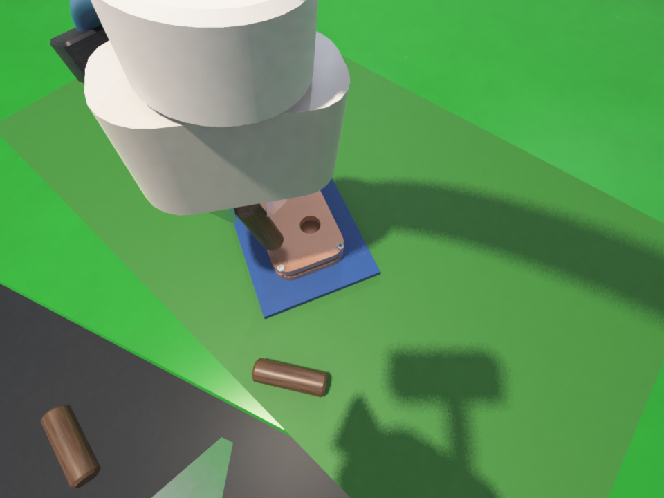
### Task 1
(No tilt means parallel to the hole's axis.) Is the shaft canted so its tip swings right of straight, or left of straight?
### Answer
Right
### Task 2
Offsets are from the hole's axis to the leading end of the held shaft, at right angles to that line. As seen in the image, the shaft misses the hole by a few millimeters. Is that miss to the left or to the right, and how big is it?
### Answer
To the left, 32 mm
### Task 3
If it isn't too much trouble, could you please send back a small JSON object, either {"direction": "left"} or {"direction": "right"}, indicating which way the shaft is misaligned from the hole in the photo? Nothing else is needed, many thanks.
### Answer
{"direction": "left"}
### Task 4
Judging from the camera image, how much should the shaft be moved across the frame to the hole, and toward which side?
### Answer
32 mm toward the right
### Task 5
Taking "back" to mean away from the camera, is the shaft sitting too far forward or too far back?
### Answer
too far forward
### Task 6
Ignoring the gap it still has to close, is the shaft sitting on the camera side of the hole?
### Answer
Yes
